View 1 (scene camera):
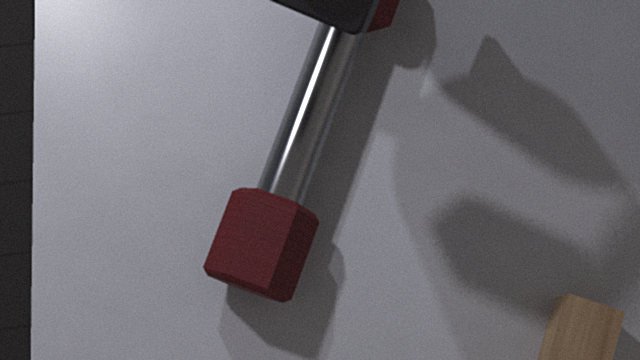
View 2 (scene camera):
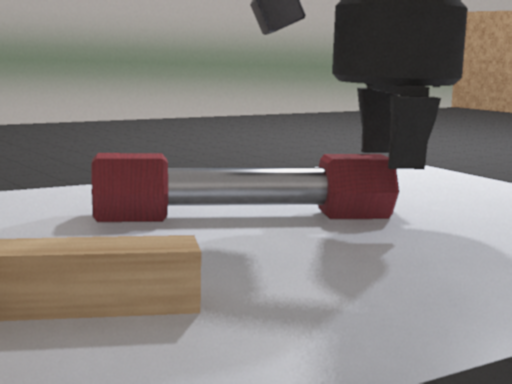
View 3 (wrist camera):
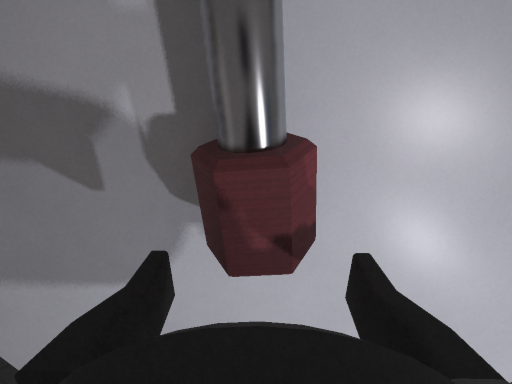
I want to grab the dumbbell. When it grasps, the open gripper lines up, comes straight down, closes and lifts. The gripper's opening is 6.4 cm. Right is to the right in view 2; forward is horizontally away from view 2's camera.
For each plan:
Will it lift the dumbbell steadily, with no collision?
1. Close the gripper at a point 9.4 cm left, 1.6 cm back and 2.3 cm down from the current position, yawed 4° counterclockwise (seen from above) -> Yes.
